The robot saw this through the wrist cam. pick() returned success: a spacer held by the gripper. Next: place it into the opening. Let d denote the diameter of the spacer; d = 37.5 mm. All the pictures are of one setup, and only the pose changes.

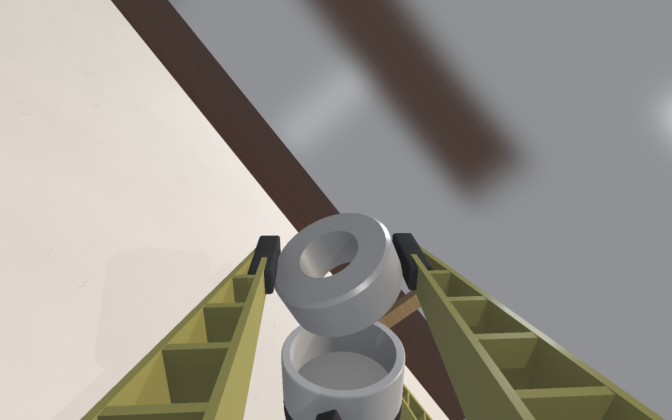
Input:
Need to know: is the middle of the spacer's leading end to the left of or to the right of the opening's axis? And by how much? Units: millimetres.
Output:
Right, 0.5 mm

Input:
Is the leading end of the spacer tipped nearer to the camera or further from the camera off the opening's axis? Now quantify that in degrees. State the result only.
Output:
Further, 19°

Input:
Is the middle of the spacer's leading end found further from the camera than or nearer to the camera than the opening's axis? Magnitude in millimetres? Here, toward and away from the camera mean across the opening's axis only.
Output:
Nearer, 5.2 mm
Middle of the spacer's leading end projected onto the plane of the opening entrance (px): [344, 359]

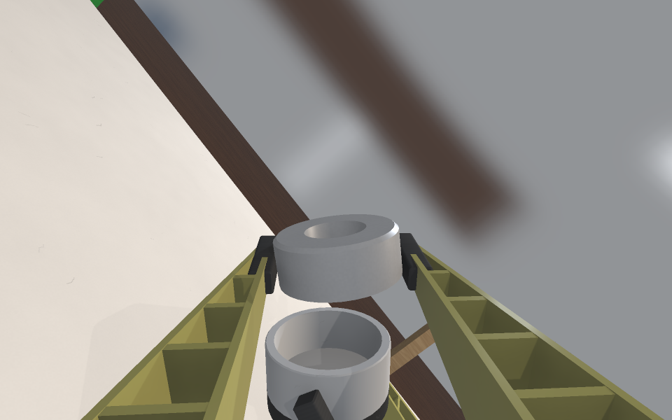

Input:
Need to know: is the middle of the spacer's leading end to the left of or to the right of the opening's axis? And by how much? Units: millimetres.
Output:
Right, 4.0 mm

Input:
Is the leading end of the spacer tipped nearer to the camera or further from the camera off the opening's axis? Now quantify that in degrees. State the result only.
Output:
Nearer, 1°

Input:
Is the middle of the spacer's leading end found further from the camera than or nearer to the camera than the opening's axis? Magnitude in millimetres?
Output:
Nearer, 11.5 mm
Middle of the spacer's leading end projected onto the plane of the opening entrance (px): [340, 355]

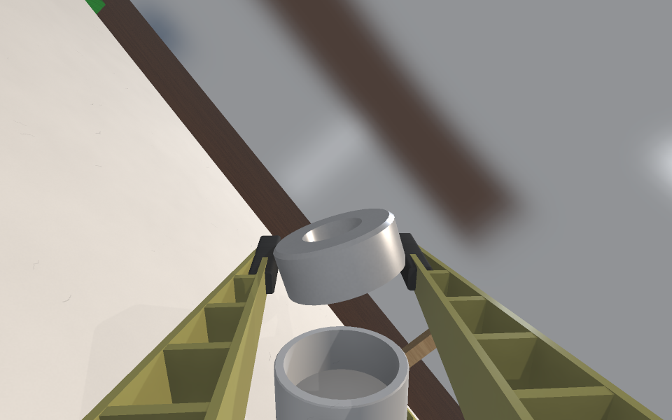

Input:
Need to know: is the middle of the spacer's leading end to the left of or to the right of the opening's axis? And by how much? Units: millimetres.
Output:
Right, 1.5 mm

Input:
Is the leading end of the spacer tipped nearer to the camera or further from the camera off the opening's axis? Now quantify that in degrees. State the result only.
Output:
0°

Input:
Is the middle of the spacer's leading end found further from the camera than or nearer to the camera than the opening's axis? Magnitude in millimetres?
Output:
Nearer, 1.8 mm
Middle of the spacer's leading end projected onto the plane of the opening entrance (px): [345, 363]

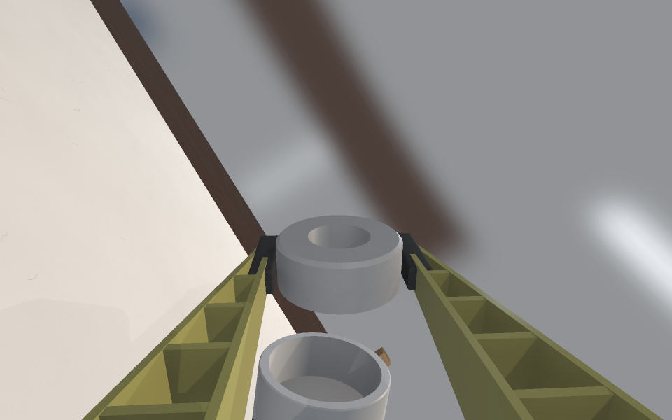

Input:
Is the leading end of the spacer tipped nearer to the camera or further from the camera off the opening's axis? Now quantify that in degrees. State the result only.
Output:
Further, 11°

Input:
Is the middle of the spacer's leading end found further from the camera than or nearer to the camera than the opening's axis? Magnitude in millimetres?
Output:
Nearer, 4.0 mm
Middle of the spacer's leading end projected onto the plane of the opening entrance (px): [324, 371]

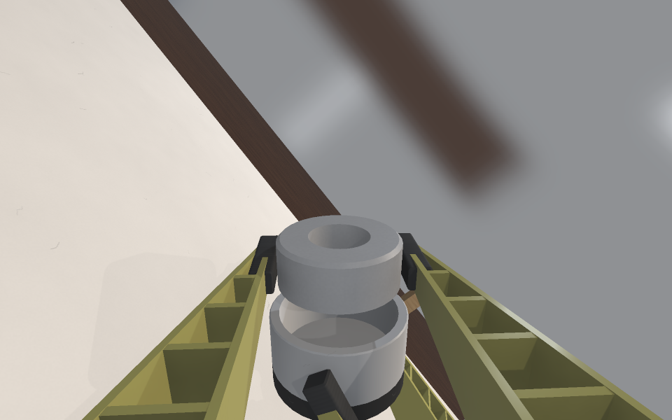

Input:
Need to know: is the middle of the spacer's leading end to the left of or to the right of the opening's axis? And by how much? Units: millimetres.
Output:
0.0 mm

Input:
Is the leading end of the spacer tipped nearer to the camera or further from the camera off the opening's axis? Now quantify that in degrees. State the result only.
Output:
0°

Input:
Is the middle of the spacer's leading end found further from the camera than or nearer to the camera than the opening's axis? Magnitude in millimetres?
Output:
0.0 mm
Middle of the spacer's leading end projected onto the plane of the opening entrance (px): [338, 308]
